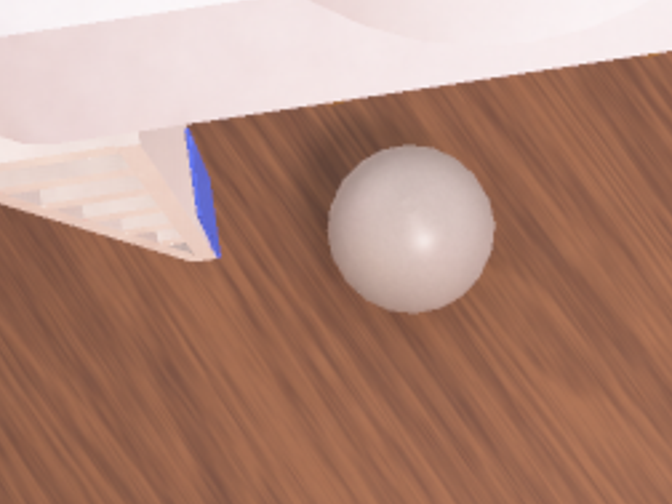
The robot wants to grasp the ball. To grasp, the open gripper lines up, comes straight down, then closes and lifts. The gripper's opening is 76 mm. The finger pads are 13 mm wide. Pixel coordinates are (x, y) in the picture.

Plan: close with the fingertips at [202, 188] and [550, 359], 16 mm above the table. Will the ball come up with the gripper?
Yes.
